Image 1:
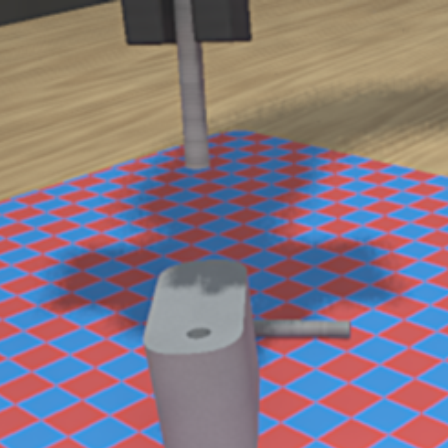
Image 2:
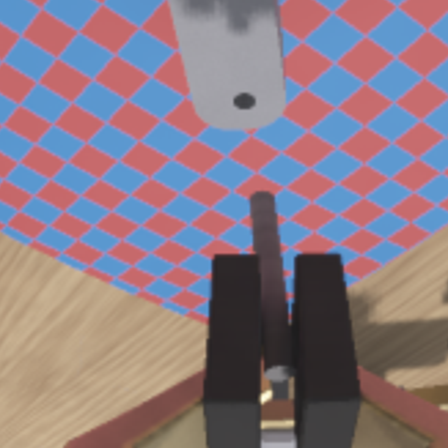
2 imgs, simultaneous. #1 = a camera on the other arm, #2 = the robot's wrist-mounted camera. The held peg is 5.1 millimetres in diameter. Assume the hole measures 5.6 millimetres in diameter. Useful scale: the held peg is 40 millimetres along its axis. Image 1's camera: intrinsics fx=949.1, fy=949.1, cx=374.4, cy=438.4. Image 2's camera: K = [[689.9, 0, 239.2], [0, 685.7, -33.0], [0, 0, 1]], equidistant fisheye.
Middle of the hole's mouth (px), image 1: (198, 333)
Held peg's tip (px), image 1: (197, 165)
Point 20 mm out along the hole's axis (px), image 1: (185, 251)
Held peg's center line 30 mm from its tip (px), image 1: (187, 14)
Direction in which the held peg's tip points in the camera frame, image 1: [-0.03, 0.87, 0.50]
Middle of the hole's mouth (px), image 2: (244, 101)
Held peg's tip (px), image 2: (262, 199)
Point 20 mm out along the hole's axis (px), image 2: (243, 161)
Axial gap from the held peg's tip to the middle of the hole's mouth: 37 mm
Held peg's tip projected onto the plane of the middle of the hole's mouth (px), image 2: (260, 80)
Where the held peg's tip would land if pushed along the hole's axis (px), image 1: (220, 319)
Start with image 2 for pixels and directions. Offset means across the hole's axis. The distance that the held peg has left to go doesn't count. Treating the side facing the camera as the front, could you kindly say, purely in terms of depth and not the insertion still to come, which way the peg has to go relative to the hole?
Toward the back
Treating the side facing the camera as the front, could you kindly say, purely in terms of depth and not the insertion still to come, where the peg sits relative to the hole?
In front of it
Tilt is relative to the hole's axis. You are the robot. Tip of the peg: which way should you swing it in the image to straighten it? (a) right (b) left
a
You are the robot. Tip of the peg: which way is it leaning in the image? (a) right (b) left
b
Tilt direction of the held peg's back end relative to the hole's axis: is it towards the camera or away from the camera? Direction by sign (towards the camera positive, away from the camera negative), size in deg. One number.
3.7
